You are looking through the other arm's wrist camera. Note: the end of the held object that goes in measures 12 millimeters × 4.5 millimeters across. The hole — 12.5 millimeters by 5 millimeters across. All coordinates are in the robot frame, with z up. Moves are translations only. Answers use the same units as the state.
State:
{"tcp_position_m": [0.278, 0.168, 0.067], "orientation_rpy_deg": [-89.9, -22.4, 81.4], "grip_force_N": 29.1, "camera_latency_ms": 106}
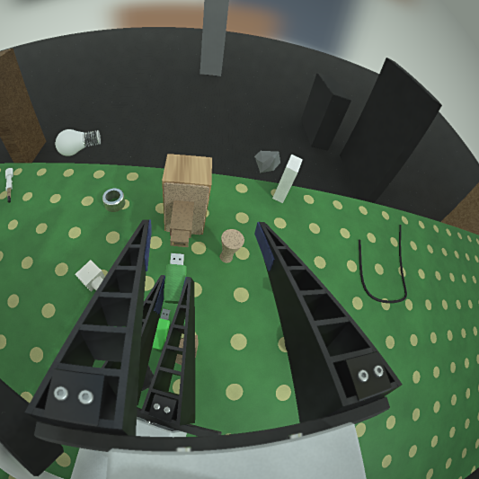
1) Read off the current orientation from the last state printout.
[-89.9, -22.4, 81.4]
